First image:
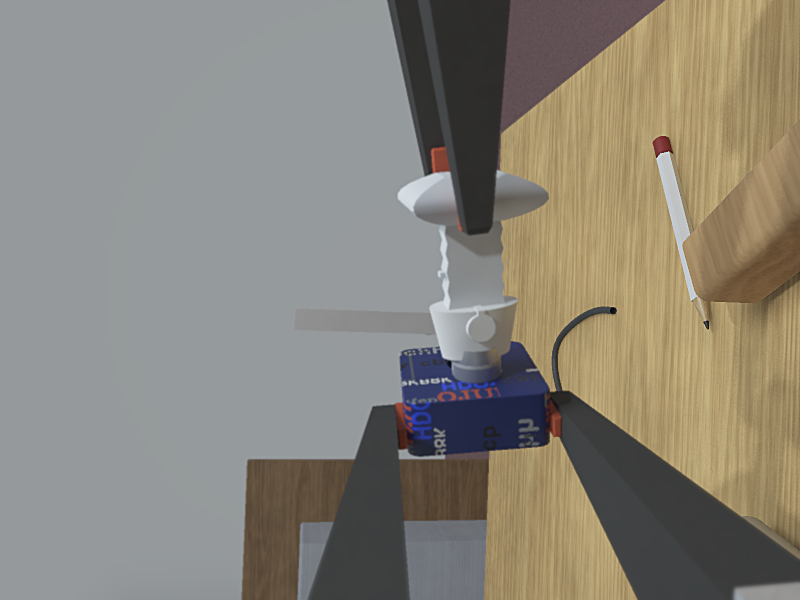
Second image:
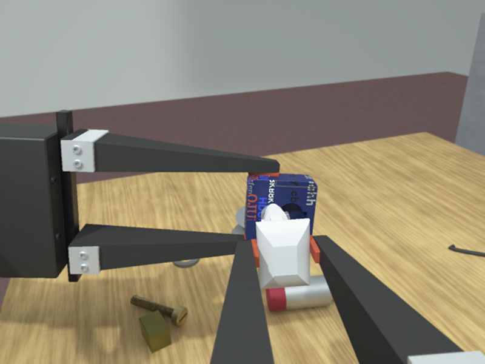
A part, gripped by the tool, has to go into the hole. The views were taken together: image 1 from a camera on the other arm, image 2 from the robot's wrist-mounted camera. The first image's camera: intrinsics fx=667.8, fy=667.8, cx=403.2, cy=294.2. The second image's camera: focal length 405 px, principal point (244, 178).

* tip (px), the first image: (476, 373)
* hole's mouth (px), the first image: (471, 360)
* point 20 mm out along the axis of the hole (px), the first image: (469, 298)
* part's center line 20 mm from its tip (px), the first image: (474, 307)
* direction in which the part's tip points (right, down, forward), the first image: [0.07, 0.96, 0.28]
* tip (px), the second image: (272, 215)
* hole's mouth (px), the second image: (290, 215)
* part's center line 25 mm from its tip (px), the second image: (277, 232)
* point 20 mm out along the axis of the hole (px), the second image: (296, 229)
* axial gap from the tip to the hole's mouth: 0.5 mm
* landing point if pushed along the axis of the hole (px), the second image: (272, 214)
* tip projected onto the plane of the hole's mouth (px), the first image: (476, 375)
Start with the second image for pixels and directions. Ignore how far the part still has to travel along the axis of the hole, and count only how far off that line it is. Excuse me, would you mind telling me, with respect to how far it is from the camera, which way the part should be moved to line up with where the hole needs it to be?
Farther from the camera
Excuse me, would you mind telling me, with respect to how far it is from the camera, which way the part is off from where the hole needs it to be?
Too near the camera
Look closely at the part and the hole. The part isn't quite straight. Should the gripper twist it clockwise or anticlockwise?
clockwise
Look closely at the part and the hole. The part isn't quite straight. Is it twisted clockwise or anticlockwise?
anticlockwise
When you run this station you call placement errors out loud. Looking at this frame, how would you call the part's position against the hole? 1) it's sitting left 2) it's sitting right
1
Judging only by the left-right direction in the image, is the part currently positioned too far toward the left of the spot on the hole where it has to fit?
Yes
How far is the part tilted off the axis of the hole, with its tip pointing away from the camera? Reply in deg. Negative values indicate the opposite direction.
0
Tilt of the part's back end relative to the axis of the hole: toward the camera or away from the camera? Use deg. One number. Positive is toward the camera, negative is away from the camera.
0
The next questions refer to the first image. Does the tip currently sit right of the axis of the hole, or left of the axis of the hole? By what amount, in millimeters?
1.4 mm right
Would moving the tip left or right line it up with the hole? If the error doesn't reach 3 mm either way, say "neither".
neither
